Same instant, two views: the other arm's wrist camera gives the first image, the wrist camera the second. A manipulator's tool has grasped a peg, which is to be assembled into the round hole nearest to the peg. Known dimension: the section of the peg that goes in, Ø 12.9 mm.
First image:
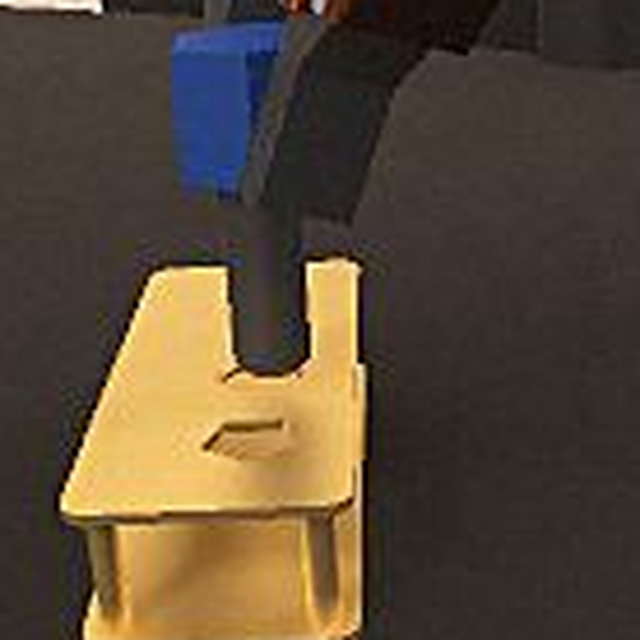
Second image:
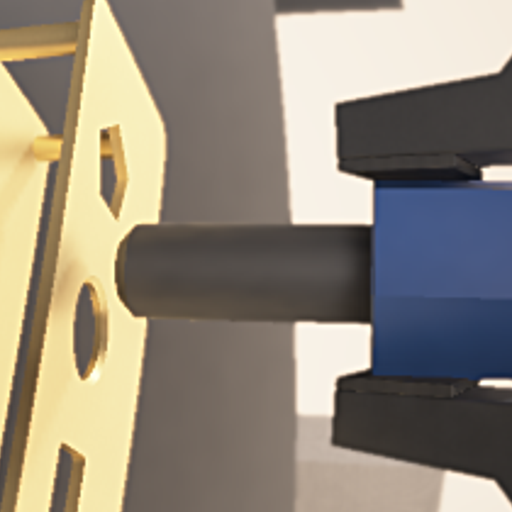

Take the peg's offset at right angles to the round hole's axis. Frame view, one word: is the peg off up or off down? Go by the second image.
up
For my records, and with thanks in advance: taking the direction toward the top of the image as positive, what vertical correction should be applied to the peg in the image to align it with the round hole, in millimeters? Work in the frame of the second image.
-8.4 mm
